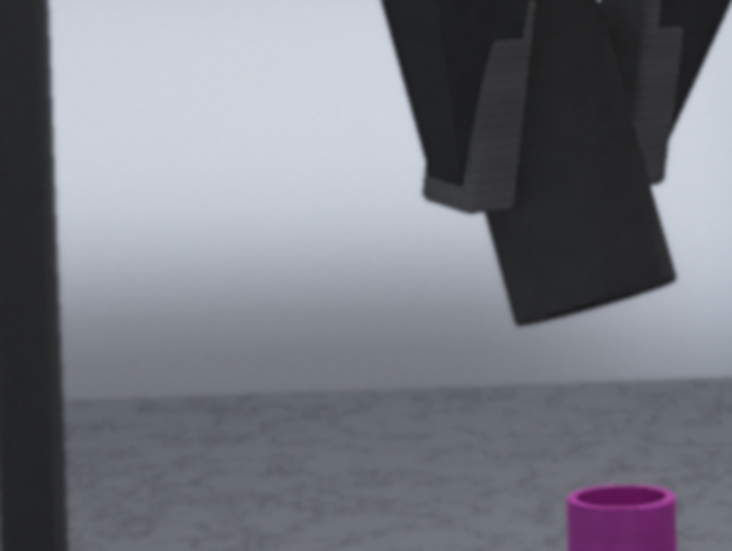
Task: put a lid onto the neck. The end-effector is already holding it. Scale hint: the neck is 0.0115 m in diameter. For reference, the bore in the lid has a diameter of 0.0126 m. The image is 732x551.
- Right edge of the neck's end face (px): (676, 495)
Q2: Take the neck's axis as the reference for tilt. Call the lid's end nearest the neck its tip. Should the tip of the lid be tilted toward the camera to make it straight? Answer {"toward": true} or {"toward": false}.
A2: {"toward": false}
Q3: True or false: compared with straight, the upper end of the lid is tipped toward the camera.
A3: False
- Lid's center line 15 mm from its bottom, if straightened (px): (594, 158)
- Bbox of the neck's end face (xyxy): [566, 483, 675, 509]
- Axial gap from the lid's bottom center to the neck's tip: 20.8 mm
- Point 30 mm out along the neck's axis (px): (616, 211)
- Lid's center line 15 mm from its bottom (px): (557, 164)
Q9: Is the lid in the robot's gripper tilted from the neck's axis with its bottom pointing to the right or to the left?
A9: Right
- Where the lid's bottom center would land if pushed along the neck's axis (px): (600, 503)
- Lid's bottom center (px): (597, 304)
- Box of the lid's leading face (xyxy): [515, 280, 677, 327]
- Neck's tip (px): (621, 496)
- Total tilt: 19°
